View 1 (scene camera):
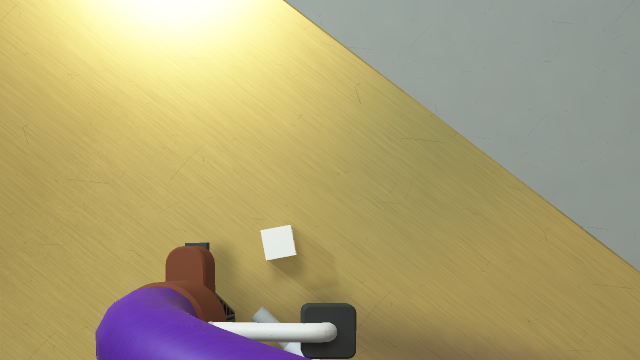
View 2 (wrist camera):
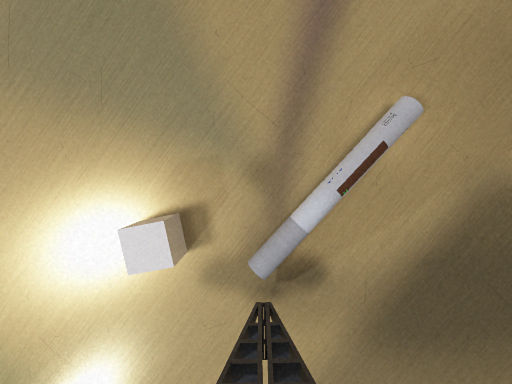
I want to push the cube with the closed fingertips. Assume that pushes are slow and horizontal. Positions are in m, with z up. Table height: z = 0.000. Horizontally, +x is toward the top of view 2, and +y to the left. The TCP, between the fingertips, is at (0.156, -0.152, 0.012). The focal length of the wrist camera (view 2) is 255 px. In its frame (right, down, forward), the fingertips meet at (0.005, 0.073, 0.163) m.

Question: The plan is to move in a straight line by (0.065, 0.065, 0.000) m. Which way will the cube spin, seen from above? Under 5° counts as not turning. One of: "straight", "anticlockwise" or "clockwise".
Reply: anticlockwise
